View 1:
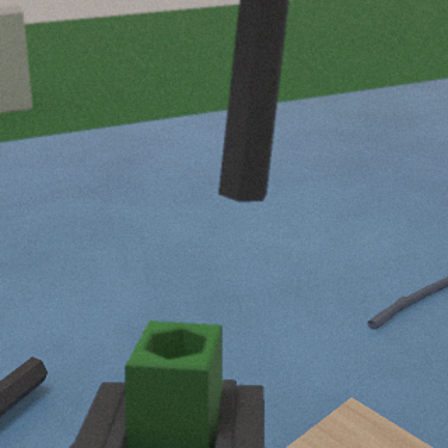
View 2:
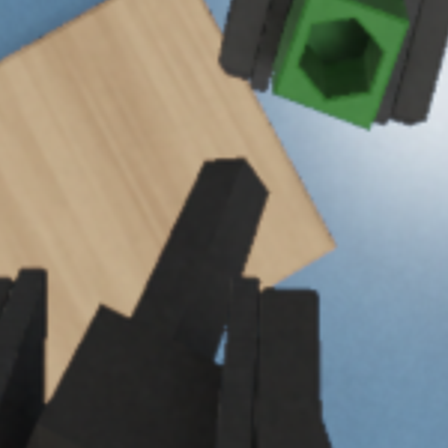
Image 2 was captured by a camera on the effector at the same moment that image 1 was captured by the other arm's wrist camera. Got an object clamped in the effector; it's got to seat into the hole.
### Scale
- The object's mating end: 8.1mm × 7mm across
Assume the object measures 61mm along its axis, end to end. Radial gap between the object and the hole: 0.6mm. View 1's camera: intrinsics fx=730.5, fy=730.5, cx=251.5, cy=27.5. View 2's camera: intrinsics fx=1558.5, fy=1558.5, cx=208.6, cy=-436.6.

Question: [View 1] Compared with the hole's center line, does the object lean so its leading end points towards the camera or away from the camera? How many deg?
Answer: away, 1°
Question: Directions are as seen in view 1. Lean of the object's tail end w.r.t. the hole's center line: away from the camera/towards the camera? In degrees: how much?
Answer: towards, 1°
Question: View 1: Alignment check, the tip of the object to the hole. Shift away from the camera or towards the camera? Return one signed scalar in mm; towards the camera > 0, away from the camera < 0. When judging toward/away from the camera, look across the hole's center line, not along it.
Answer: 10
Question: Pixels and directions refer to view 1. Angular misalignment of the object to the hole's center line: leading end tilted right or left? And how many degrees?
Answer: left, 6°
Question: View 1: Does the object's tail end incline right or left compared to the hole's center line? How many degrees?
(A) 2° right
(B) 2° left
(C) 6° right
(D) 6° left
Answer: C
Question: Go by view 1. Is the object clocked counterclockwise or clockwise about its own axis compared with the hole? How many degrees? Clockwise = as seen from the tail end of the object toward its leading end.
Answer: clockwise, 3°
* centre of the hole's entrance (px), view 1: (176, 341)
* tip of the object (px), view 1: (242, 194)
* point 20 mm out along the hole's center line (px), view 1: (176, 203)
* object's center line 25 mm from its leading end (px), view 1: (260, 34)
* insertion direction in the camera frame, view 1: [-0.01, 1.00, 0.06]
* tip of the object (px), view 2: (229, 194)
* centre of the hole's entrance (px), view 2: (340, 59)
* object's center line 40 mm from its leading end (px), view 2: (150, 391)
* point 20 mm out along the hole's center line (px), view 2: (347, 122)
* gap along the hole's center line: 18 mm
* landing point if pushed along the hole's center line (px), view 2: (235, 129)
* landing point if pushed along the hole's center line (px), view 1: (242, 309)
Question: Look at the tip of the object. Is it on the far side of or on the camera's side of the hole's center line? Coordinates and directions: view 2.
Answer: far side
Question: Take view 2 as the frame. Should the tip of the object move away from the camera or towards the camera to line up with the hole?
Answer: towards
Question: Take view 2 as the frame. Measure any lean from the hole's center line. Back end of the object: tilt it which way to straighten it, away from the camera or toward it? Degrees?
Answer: Away from the camera, 2°
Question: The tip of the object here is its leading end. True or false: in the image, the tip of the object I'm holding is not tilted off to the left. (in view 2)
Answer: True
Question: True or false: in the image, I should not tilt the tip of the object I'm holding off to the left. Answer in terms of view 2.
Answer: False
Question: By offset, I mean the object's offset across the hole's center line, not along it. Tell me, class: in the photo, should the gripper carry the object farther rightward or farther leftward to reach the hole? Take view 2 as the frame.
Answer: It should carry it farther rightward.
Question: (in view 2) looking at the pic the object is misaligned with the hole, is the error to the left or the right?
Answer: to the left
